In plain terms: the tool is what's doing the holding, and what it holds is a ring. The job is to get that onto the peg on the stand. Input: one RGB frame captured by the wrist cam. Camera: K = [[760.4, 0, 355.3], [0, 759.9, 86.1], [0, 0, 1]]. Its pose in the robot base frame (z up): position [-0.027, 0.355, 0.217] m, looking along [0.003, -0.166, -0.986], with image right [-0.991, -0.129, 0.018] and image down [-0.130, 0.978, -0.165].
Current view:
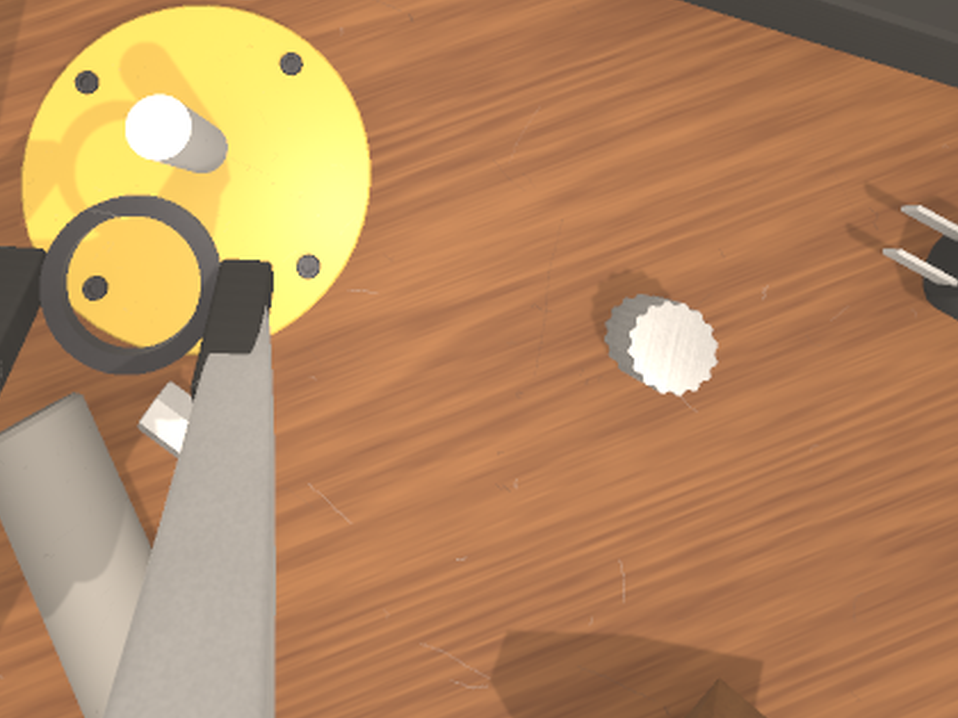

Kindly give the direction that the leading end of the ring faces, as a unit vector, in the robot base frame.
[0.08, -0.10, -0.99]
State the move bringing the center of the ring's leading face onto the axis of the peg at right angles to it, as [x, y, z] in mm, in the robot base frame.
[2.5, -29.5, 0.0]
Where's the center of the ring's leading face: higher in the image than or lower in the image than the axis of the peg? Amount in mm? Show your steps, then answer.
Leading end at (135, 280), peg at (158, 127)
Gap along the axis ≈ 6.6 mm
Pushed straight on, it lands at (144, 277)
Its miss has a component of 150.3 px down in the image
Scale that way ≈ 5.09 px/mm
Offset = 150.3 / 5.09 = 29.5 mm
Answer: Lower, 29.5 mm
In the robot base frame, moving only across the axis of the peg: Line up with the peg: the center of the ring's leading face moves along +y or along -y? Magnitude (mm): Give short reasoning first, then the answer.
Move right ≈ 1.3 mm, along [-0.99, -0.13, 0.00]
Move down in the image ≈ -29.5 mm, along [-0.13, 0.99, 0.00]
y: 1.3 × -0.13 + -29.5 × 0.99 = -29.4 mm
Answer: -y, 29.4 mm
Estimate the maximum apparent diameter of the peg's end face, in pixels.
67 px
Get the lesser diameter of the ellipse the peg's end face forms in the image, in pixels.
64 px
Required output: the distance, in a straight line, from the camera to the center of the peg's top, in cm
15.9 cm
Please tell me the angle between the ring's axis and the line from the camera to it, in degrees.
16°
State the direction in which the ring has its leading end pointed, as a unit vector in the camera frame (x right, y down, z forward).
[-0.08, 0.05, 1.00]
